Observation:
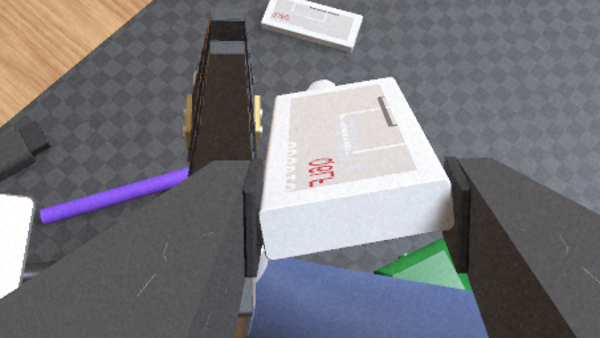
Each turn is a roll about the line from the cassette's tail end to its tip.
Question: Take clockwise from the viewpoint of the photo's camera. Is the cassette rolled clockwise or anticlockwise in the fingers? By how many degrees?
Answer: Anticlockwise, 9°
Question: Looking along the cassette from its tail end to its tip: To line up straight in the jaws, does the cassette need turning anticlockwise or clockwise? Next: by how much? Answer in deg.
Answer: Clockwise, 9°
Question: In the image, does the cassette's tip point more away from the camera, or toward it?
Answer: Away
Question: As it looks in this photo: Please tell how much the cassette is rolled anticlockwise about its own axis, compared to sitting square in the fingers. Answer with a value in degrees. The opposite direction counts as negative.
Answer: 9
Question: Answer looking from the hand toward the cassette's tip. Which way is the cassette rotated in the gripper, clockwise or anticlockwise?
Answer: Anticlockwise
